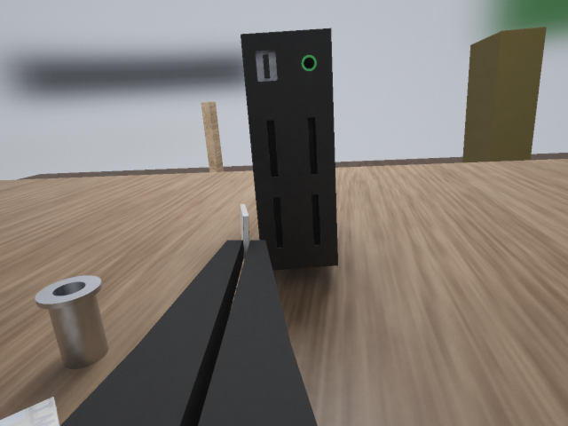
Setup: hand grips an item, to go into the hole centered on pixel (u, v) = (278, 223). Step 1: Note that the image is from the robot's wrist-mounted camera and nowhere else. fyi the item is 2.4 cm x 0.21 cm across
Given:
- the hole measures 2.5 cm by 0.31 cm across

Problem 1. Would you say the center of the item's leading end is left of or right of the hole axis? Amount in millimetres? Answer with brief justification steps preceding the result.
Leading end at [243, 230], hole at [278, 223]
Gap along the axis ≈ 6.3 mm
Pushed straight in, it lands at [244, 225]
Its miss has a component of 33.3 px left
Scale that way ≈ 2.12 px/mm
Offset = 33.3 / 2.12 = 15.7 mm
Answer: left, 15.7 mm
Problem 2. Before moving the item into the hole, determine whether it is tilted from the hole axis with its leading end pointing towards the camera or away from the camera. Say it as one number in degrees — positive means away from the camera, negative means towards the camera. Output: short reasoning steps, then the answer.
If it were straight, the item would be seen about 20° from end-on
It's seen about 12° from end-on
Its back end leans 20 - 12 = 8° towards the camera, so its leading end points away from the camera
Answer: 8
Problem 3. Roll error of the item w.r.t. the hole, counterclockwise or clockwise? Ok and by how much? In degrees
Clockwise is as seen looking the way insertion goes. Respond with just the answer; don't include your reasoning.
clockwise, 4°
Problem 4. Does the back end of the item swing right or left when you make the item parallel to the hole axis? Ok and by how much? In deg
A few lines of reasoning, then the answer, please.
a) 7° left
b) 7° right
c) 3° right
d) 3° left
Leading end at [243, 230]
30 mm back along its center line: [246, 246]
If it were straight, that would be at [236, 256]
The difference has a component of 9.0 px right
At about 2.68 px/mm, that's 9.0 / 2.68 = 3.4 mm
Its back end leans asin(3.4 / 30) = 7° that way, so its leading end points left
Answer: a
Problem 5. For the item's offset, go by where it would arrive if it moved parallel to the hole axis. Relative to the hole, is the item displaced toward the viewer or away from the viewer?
Away from the viewer
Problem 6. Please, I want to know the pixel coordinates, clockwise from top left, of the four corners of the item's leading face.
[240, 204], [244, 203], [246, 255], [241, 255]
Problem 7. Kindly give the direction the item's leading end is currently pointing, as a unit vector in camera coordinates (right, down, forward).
[-0.16, -0.15, 0.98]
